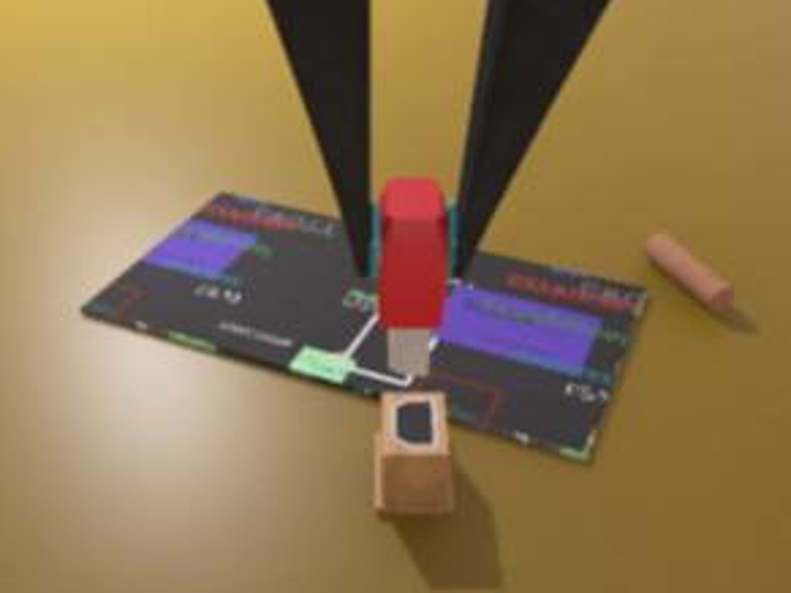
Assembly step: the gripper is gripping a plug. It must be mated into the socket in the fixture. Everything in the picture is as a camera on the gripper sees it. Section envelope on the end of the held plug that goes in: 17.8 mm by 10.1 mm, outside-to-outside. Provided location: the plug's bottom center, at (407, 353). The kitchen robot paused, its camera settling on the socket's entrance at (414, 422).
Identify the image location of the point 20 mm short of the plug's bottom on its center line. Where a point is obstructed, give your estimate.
(409, 295)
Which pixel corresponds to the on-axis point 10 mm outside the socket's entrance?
(414, 395)
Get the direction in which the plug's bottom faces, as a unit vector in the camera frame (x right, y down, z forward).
[-0.01, 0.74, 0.67]
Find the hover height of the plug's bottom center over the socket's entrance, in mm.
25.1 mm
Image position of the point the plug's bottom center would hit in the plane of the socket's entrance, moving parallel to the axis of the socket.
(406, 422)
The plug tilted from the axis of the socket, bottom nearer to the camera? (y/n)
No
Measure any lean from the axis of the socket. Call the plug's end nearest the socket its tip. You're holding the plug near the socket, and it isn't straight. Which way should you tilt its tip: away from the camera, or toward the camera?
toward
